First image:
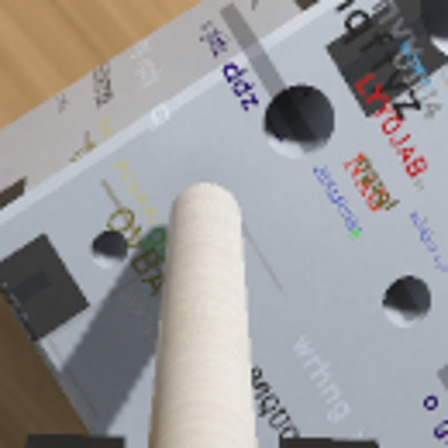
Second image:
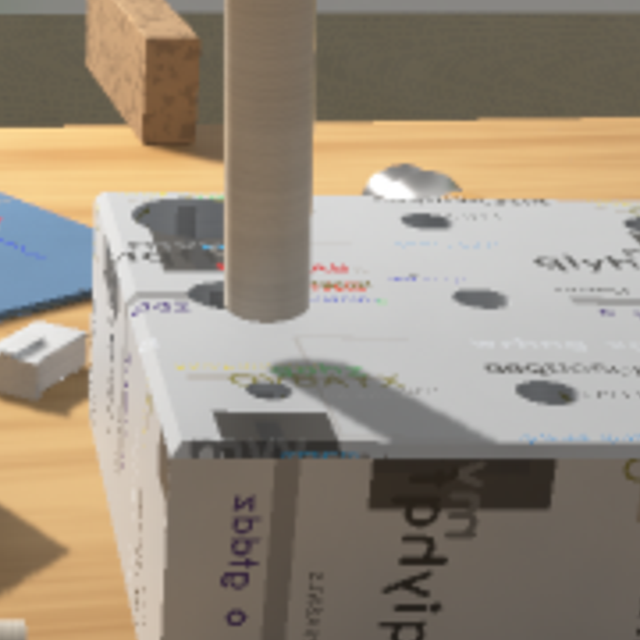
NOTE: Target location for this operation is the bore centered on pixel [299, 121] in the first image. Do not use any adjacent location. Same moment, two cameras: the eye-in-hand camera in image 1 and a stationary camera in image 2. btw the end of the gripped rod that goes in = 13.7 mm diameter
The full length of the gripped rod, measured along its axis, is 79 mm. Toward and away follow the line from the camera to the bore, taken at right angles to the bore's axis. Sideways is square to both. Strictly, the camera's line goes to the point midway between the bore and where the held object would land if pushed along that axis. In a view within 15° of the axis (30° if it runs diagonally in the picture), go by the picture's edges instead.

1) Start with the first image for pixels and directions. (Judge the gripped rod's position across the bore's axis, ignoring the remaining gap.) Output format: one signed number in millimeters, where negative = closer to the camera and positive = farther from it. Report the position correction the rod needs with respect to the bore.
-5.0
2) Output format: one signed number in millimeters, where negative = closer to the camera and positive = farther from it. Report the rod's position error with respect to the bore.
5.0
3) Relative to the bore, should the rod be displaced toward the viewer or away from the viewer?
Toward the viewer
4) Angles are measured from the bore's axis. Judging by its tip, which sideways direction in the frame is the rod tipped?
Right
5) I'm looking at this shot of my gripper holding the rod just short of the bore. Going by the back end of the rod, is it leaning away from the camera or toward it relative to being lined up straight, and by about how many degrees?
Toward the camera, 4°
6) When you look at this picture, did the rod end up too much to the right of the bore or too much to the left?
left
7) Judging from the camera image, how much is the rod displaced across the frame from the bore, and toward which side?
24.6 mm toward the left
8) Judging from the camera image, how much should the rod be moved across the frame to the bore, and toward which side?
24.6 mm toward the right
